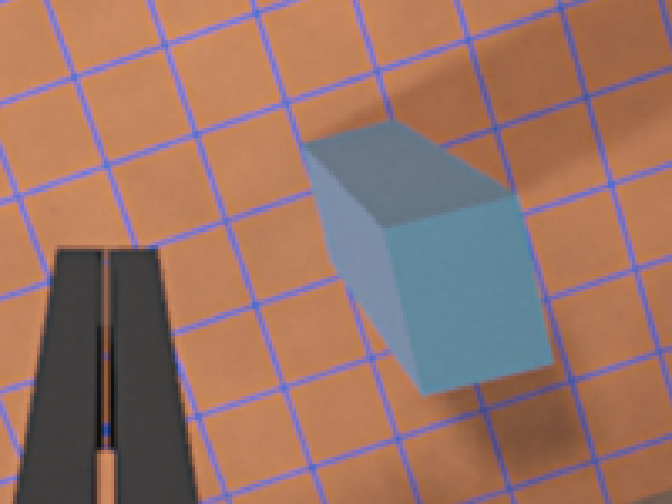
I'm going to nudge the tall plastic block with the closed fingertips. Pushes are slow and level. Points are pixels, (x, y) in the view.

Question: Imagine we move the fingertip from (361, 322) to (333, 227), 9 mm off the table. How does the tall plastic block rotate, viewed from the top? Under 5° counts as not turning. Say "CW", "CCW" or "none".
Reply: CW
